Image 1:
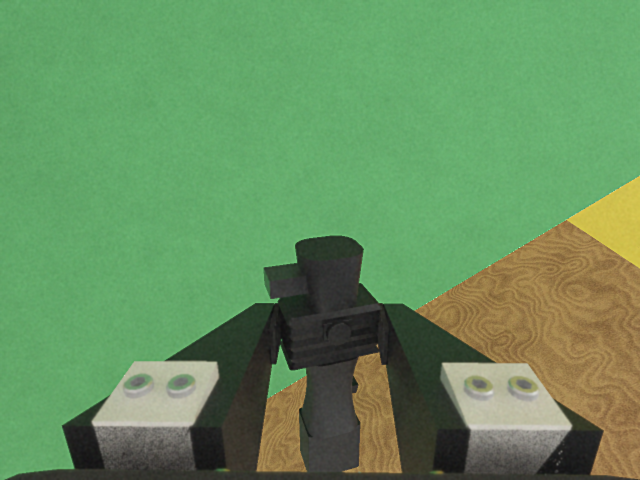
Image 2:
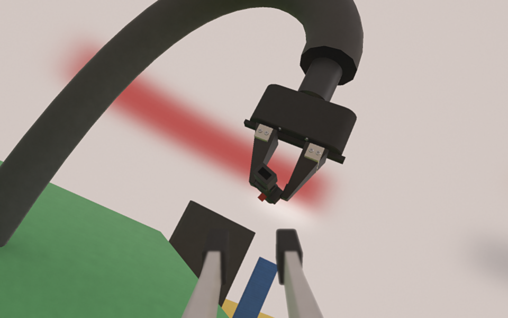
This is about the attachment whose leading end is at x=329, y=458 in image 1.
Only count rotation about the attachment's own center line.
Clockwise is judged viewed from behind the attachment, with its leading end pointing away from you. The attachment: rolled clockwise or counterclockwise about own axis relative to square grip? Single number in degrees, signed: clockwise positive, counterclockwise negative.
-19

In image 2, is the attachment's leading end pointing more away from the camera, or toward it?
toward

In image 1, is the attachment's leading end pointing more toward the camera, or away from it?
away
